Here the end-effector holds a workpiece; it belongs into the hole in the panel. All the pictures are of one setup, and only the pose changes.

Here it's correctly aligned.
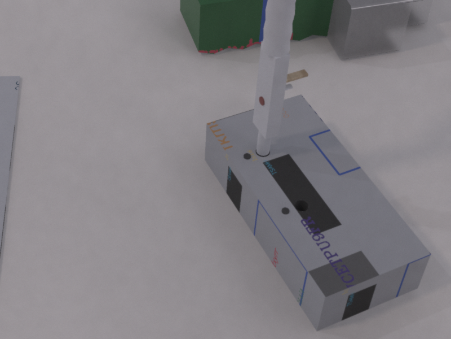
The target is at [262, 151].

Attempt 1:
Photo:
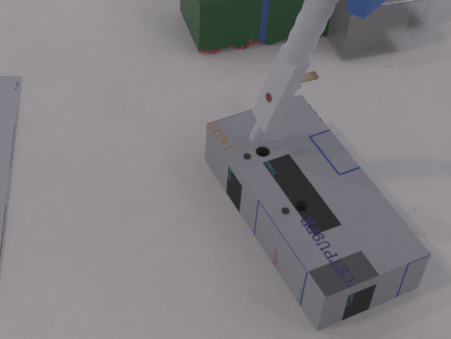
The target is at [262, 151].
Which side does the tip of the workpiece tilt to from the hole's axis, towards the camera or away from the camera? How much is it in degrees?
away, 8 deg

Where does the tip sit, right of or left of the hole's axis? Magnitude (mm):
left, 2.3 mm

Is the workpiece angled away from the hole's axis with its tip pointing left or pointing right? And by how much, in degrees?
left, 12 deg

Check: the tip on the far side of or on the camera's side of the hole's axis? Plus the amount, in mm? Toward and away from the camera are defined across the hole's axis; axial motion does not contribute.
far side, 1.2 mm

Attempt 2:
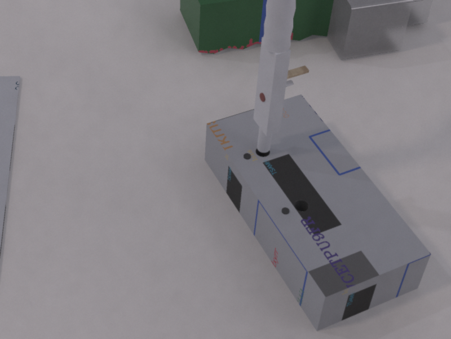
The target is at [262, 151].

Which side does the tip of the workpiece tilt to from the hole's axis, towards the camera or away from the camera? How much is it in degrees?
0 deg

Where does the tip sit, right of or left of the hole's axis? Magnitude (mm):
right, 0.1 mm

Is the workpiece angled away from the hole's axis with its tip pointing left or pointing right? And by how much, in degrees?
0 deg

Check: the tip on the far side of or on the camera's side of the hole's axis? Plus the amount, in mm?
0.0 mm

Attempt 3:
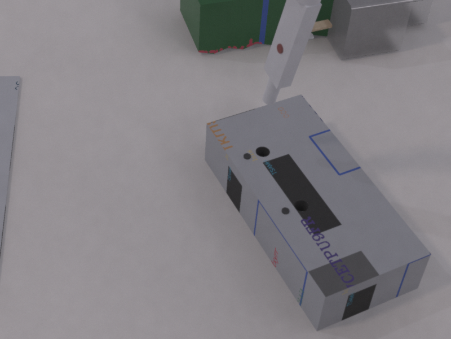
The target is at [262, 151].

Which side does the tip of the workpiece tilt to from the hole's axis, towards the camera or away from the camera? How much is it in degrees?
away, 5 deg

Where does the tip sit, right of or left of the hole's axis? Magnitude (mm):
left, 0.1 mm

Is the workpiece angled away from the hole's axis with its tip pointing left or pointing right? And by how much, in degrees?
left, 9 deg

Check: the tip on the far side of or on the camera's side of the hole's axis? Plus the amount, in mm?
far side, 0.1 mm

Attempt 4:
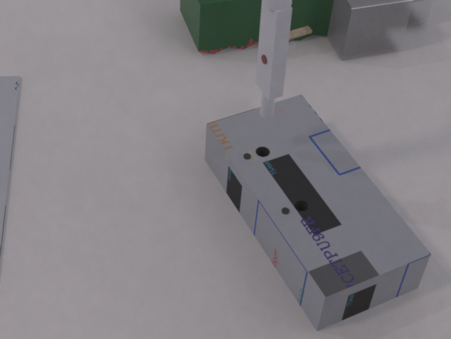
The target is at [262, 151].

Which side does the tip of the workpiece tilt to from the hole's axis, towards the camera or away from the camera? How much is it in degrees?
0 deg

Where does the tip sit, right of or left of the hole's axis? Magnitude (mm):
left, 0.2 mm

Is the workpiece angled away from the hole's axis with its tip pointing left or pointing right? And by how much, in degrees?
right, 1 deg

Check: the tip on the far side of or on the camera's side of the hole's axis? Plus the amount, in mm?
far side, 1.3 mm

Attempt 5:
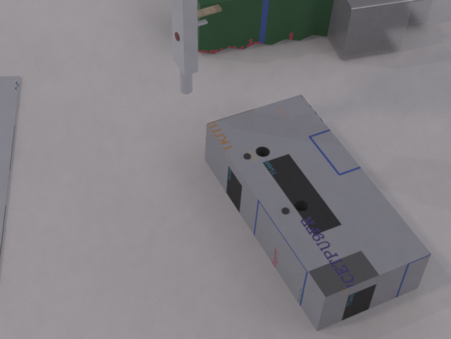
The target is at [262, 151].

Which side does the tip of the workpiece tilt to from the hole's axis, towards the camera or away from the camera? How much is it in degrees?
0 deg

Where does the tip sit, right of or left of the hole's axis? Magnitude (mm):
left, 21.9 mm

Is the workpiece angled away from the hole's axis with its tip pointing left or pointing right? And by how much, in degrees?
right, 2 deg

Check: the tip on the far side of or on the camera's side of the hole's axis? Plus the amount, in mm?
far side, 14.0 mm

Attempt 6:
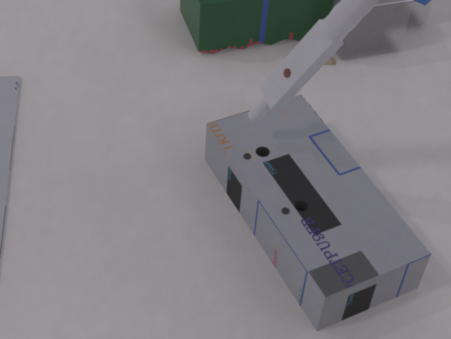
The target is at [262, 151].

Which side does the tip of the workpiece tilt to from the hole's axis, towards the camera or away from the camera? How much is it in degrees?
away, 2 deg

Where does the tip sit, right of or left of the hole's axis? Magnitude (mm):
left, 3.5 mm

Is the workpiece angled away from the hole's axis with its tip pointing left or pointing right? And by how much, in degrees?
left, 27 deg

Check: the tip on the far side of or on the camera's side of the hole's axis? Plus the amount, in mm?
far side, 3.6 mm

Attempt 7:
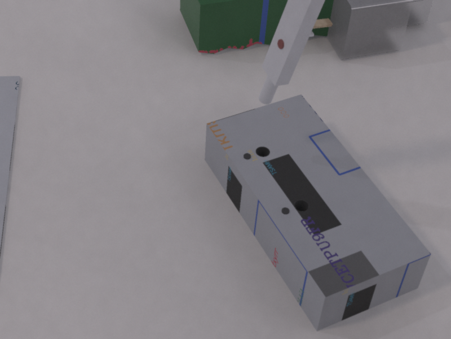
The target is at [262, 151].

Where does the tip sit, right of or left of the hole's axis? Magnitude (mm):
left, 1.1 mm

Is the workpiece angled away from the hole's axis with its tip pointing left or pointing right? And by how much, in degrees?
left, 12 deg

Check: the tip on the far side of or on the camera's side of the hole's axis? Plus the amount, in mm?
far side, 0.7 mm
